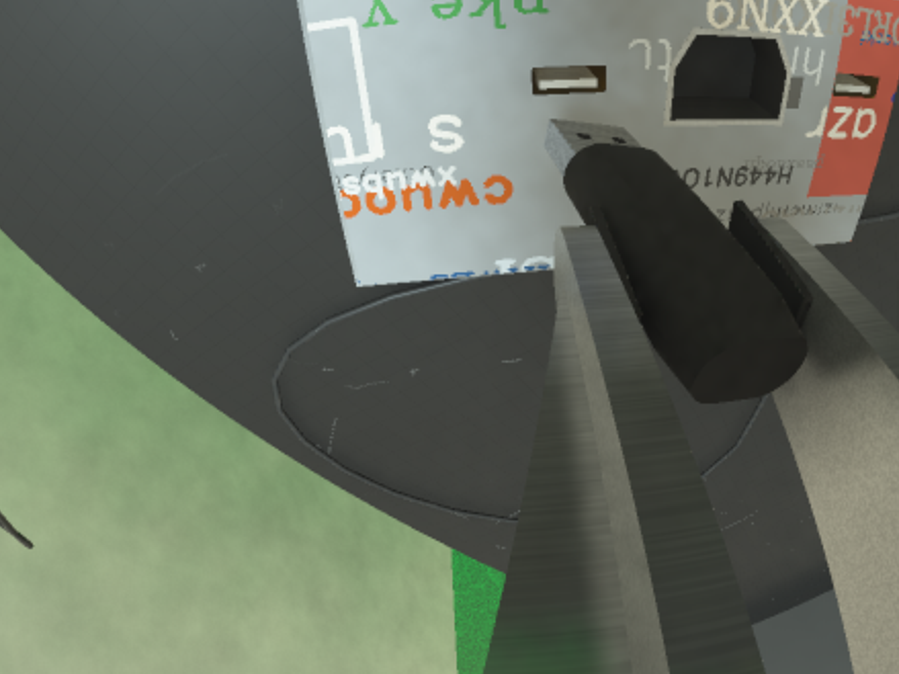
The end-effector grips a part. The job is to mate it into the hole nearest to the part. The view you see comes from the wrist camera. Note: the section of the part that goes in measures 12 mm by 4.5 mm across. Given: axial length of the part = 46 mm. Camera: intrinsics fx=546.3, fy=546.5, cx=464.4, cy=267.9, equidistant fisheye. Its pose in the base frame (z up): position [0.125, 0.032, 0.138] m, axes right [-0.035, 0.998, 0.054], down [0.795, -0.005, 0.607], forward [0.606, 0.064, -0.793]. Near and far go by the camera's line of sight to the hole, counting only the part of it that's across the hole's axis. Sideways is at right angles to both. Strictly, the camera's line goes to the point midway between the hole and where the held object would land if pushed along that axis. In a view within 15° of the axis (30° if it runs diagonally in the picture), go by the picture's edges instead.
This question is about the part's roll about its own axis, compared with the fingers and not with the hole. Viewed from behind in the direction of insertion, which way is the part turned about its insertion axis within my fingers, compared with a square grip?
Clockwise
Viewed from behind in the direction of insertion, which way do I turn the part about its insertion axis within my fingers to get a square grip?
Anticlockwise
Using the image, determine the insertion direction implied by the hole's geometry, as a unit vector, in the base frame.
[0.00, 0.00, -1.00]
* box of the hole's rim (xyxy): [531, 65, 606, 95]
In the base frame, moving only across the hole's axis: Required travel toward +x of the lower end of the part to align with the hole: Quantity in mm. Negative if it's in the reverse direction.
-5
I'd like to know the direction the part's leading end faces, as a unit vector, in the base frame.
[-0.01, -0.09, -1.00]
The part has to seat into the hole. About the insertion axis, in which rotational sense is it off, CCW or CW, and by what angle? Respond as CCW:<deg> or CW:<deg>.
CW:12
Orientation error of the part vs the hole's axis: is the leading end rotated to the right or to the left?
left
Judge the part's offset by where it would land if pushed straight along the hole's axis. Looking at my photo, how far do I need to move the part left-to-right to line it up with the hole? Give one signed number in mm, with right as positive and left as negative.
+3 mm
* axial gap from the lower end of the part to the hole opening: 11 mm
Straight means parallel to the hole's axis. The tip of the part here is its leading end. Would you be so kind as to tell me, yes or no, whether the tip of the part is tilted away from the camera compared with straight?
No
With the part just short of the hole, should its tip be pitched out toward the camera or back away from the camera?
Back away from the camera
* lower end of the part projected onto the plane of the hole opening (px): [568, 109]
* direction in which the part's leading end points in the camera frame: [-0.15, -0.61, 0.78]
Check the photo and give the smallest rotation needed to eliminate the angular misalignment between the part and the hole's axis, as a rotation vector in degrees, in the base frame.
[5, 0, 0]
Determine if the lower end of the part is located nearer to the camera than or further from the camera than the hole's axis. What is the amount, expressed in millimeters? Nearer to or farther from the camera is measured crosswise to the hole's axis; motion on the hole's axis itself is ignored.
4 mm further
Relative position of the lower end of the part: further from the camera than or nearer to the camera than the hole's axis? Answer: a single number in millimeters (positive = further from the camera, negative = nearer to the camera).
4
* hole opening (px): [569, 79]
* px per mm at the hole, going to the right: 6.2
